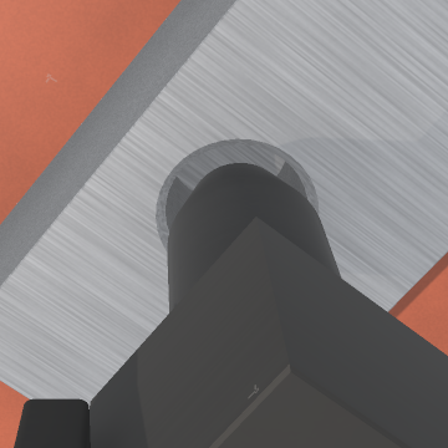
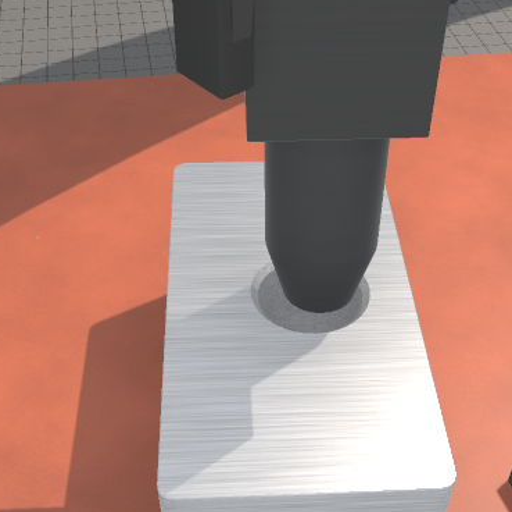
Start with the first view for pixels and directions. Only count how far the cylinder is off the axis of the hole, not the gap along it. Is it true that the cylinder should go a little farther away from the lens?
Yes
